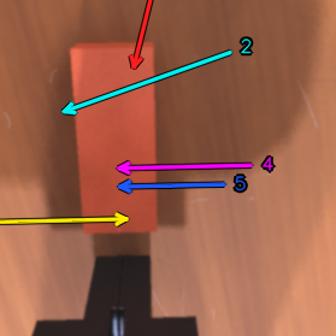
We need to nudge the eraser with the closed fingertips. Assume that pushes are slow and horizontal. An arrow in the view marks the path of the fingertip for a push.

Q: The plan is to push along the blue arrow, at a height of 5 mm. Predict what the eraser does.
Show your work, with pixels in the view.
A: The push goes from [223, 184] to [120, 186].
In the view, it goes mostly left.
The center of mass is at [117, 139].
The push's line passes below the center of mass.
Pushing left, below the center of mass, turns it clockwise.
Answer: It slides, and turns clockwise by about 30° (seen from above).
